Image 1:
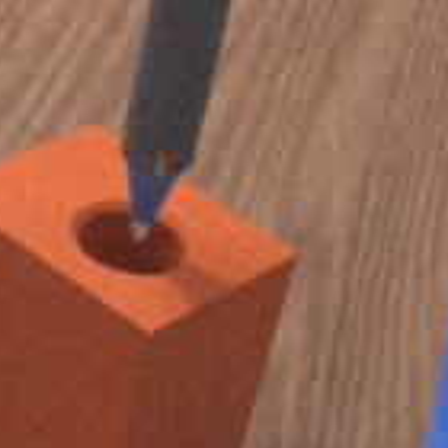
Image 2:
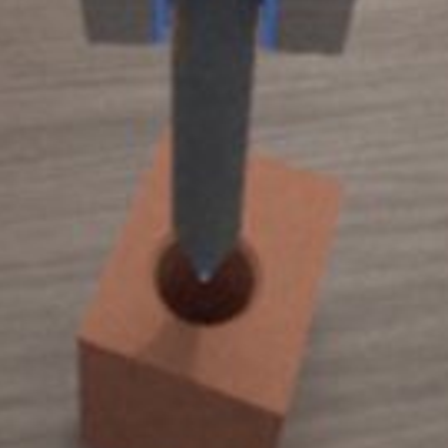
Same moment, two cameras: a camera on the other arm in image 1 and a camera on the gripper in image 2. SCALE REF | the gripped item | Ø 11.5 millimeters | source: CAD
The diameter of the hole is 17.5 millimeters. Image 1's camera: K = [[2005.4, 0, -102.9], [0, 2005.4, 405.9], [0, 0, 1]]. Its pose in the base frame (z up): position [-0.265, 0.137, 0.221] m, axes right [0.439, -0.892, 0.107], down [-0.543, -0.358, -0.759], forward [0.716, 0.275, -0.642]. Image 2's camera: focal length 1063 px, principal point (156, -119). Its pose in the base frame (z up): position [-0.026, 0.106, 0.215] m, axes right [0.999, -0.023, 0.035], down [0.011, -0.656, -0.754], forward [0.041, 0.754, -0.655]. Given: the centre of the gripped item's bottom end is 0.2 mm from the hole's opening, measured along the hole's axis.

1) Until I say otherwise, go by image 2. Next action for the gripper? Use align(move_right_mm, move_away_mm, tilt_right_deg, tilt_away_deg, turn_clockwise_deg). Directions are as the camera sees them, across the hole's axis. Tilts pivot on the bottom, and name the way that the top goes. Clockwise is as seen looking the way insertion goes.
align(0.1, 0.8, 2, 1, 0)
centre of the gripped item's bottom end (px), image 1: (138, 238)
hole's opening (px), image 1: (133, 236)
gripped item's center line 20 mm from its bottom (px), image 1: (161, 133)
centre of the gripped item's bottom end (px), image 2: (204, 277)
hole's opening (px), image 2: (205, 274)
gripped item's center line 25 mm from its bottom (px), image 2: (207, 196)
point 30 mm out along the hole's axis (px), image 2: (217, 173)
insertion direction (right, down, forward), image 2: [-0.04, 0.75, 0.66]
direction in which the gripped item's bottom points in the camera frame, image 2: [0.01, 0.75, 0.66]
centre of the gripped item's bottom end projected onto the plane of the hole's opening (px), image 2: (204, 278)
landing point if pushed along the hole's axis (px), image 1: (138, 239)
